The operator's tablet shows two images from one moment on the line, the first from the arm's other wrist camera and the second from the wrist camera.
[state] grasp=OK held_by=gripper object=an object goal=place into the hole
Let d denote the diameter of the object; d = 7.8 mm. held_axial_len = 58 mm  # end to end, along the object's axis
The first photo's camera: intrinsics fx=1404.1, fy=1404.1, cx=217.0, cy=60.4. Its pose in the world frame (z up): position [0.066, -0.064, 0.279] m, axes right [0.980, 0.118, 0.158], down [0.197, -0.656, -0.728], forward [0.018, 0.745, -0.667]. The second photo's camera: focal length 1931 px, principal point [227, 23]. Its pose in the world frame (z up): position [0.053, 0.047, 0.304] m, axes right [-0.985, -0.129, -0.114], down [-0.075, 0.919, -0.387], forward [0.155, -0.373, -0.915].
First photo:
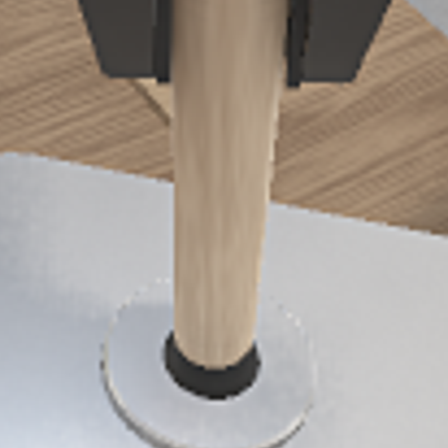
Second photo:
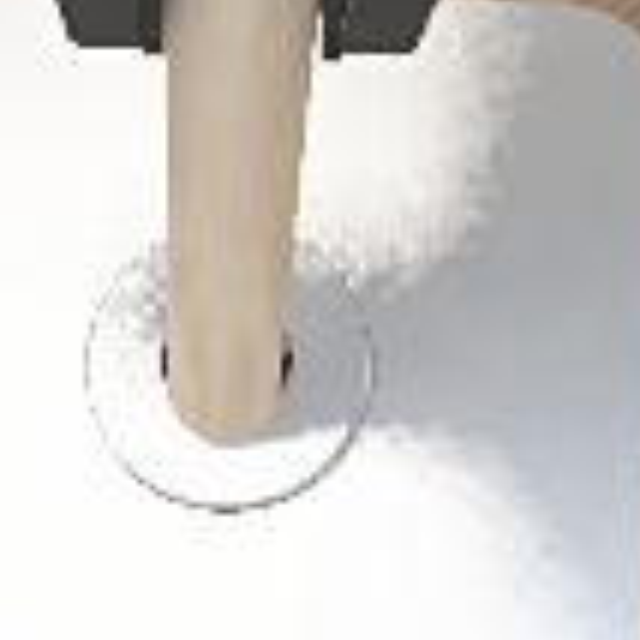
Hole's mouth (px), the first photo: [211, 357]
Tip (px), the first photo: [214, 329]
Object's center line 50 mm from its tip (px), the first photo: [229, 20]
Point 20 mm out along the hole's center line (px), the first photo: [247, 222]
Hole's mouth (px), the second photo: [226, 360]
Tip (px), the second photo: [223, 391]
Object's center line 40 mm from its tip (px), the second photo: [238, 76]
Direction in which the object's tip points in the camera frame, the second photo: [-0.02, 0.58, 0.82]
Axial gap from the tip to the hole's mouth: 1.1 mm
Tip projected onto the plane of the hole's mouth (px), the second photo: [224, 394]
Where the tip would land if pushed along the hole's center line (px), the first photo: [212, 336]

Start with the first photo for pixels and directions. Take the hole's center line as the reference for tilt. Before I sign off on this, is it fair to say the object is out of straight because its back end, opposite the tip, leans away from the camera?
No

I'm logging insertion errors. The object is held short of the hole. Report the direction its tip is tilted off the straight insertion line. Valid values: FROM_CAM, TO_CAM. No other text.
FROM_CAM

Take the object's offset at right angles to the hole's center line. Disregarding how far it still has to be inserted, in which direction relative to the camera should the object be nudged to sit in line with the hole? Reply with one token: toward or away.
toward

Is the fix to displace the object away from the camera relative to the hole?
No

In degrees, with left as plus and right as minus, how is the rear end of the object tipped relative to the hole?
+5°
